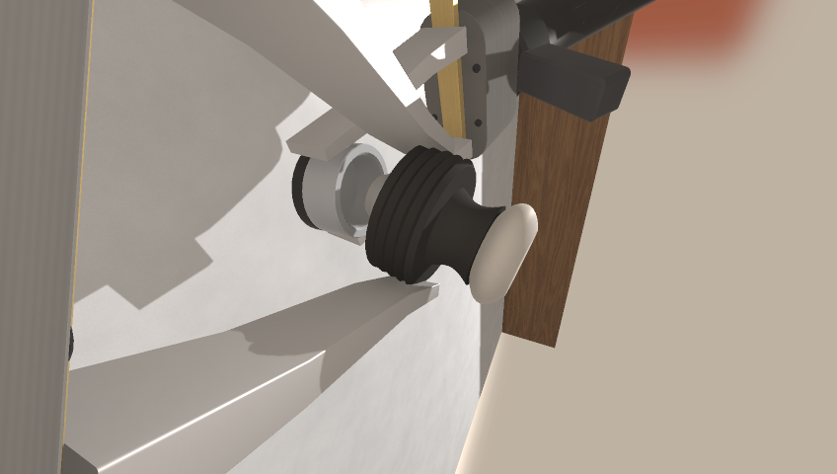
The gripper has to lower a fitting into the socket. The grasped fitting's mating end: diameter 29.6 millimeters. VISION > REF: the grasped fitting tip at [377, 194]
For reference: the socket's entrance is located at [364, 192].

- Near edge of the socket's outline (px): [342, 188]
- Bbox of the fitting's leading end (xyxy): [364, 174, 389, 213]
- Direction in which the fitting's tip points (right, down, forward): [-0.85, -0.43, 0.32]
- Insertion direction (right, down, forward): [-0.90, -0.18, 0.40]
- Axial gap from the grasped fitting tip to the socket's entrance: 5.1 mm
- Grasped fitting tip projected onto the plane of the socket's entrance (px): [368, 193]
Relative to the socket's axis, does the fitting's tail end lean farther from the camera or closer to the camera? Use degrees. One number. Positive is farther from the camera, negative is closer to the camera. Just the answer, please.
3
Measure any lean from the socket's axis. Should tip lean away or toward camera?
away
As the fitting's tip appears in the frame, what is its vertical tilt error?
Tip tilted up
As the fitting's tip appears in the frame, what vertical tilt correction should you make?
Tip tilted down
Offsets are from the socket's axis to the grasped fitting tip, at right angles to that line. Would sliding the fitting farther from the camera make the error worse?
Yes
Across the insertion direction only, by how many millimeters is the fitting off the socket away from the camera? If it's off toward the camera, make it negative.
+2.9 mm
